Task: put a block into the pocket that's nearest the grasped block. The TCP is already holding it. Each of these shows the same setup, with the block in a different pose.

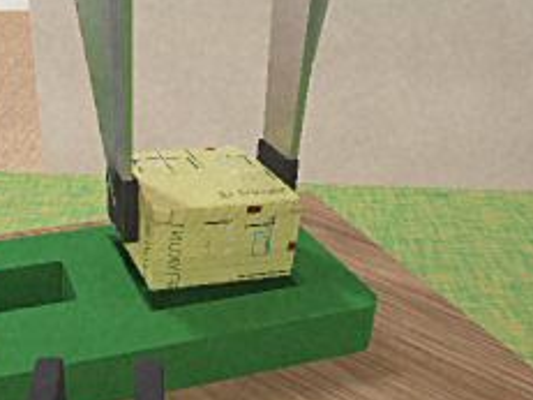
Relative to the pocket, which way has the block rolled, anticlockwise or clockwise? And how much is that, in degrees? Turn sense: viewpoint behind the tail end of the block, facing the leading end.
0.0 deg

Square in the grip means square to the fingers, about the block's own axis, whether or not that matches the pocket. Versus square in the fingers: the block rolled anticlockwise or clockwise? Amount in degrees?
0.0 deg

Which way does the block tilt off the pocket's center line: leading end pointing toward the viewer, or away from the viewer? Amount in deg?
toward, 0.8 deg

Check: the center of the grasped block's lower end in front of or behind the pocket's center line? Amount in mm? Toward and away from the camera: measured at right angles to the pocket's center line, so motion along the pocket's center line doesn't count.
behind, 1.8 mm
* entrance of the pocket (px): x=201, y=258
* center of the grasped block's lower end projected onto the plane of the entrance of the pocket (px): x=196, y=255

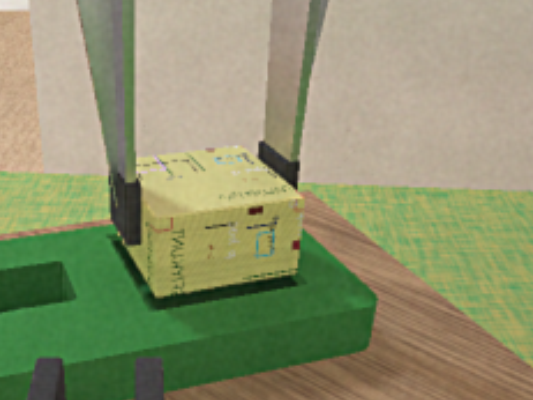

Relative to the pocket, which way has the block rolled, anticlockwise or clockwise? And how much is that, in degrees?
0.0 deg

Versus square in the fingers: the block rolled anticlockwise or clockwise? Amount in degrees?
0.0 deg

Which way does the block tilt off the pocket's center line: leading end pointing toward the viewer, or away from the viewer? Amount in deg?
0.0 deg

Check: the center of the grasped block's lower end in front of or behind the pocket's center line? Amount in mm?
0.0 mm
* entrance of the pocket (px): x=201, y=258
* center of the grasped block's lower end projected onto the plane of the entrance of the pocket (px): x=201, y=258

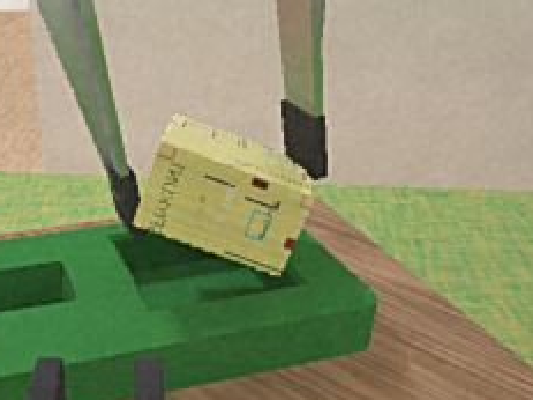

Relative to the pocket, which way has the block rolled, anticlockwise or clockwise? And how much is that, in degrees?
clockwise, 25.3 deg

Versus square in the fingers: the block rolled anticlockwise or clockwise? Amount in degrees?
clockwise, 25.1 deg

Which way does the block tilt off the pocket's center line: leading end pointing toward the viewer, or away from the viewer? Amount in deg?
toward, 8.1 deg

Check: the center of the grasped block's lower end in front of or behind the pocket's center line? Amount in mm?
in front, 0.3 mm
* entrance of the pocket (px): x=201, y=258
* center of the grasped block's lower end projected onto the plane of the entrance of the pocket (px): x=207, y=258

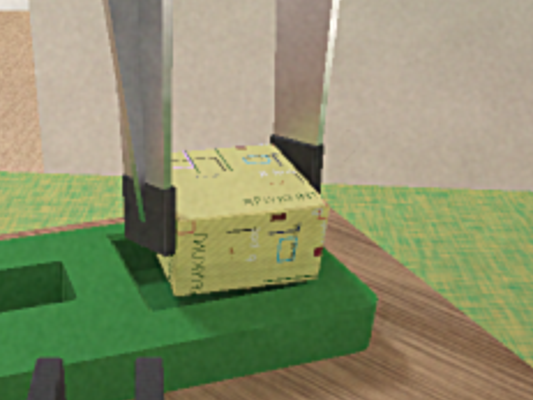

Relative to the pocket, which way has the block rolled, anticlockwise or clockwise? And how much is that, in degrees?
clockwise, 4.5 deg

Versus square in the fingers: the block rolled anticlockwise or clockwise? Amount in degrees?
clockwise, 24.7 deg

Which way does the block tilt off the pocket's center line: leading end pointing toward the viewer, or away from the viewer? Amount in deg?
away, 3.2 deg

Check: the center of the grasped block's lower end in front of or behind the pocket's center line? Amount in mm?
behind, 3.8 mm
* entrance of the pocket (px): x=201, y=258
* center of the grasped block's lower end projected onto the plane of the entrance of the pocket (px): x=224, y=254

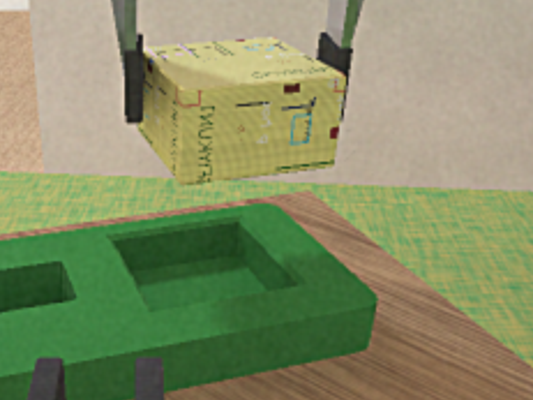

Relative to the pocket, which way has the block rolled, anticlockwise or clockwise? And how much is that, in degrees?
clockwise, 1.3 deg

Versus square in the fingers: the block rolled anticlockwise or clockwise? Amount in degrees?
anticlockwise, 15.8 deg

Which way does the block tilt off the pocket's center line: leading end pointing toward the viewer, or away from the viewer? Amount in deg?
away, 0.9 deg

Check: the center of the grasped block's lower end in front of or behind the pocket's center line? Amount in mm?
behind, 1.9 mm
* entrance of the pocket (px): x=201, y=258
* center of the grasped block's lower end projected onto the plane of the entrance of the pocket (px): x=223, y=256

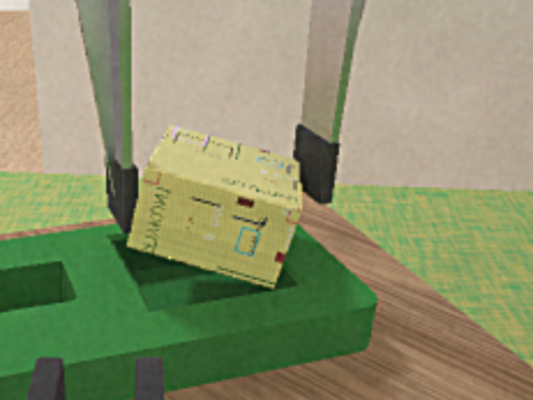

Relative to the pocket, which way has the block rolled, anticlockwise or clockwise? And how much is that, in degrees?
clockwise, 27.7 deg

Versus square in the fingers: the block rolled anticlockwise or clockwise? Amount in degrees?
clockwise, 28.1 deg

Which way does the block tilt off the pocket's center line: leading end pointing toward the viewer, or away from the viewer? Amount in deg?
toward, 2.0 deg

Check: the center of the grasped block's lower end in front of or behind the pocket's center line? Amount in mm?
behind, 2.4 mm
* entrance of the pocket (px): x=201, y=258
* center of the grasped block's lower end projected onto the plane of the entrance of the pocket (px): x=206, y=255

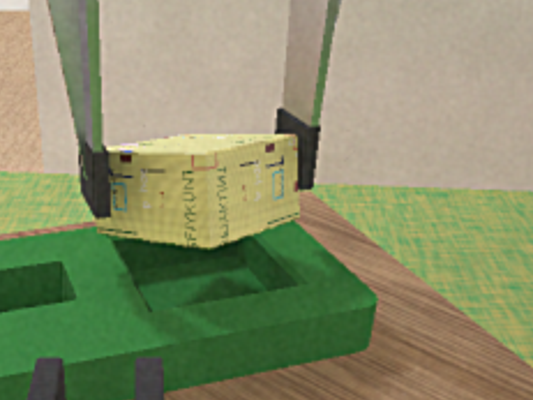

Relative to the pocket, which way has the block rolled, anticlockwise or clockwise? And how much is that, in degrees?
anticlockwise, 30.3 deg

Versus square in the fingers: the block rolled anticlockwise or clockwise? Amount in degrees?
anticlockwise, 30.4 deg

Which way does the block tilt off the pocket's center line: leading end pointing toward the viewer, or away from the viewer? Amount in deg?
toward, 14.5 deg

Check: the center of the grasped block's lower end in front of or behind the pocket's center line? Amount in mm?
in front, 3.4 mm
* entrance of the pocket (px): x=201, y=258
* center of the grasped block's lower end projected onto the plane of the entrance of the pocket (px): x=197, y=262

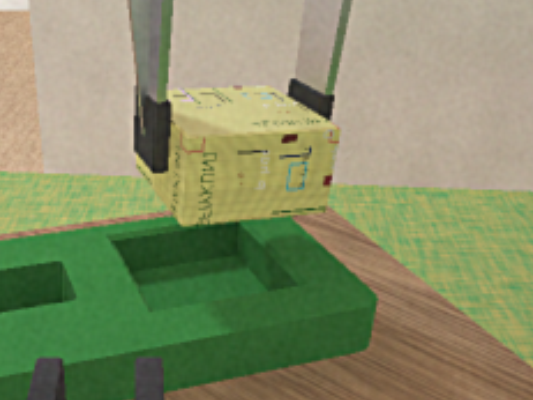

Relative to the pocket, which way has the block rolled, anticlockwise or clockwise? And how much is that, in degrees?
0.0 deg

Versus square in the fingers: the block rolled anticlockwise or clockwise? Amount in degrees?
0.0 deg

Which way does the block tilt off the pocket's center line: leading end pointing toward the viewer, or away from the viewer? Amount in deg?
toward, 1.2 deg

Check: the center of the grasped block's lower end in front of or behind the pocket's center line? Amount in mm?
behind, 3.7 mm
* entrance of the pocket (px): x=201, y=258
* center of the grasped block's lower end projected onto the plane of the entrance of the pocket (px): x=222, y=254
